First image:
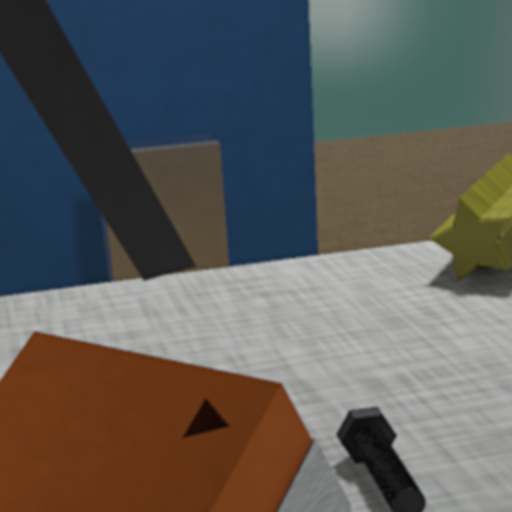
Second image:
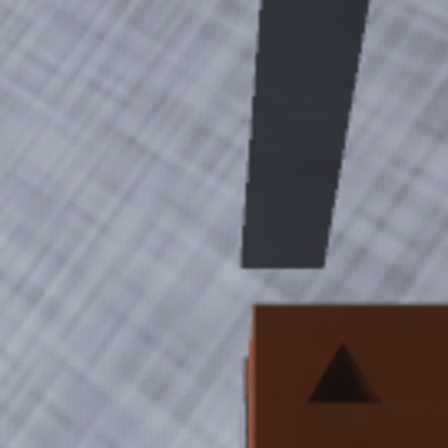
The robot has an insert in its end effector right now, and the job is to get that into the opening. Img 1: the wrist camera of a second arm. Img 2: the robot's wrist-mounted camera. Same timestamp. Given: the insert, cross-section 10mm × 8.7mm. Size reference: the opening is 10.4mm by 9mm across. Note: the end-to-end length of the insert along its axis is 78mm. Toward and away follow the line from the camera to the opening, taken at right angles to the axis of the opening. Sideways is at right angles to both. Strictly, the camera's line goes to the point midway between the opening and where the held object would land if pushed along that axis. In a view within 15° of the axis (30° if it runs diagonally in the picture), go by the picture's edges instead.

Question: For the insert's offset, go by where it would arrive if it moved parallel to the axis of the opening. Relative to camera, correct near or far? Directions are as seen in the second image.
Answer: Near
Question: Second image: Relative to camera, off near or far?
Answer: Far
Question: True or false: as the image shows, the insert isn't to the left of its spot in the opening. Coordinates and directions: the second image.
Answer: False
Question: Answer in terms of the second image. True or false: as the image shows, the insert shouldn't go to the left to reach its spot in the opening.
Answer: True
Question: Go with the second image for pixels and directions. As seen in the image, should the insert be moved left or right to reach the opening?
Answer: Right
